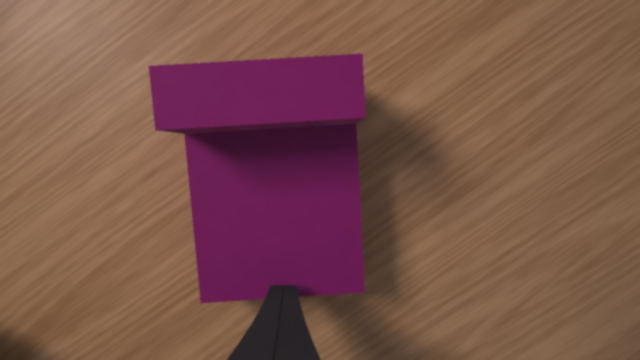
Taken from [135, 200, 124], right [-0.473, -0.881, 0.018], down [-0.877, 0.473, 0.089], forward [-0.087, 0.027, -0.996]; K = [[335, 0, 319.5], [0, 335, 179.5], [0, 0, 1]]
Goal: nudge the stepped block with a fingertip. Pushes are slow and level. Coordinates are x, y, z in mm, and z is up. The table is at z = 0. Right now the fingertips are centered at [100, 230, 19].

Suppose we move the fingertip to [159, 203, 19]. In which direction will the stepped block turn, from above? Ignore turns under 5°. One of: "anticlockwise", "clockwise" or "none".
none

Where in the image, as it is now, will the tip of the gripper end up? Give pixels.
[269, 85]

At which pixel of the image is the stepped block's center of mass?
[275, 171]
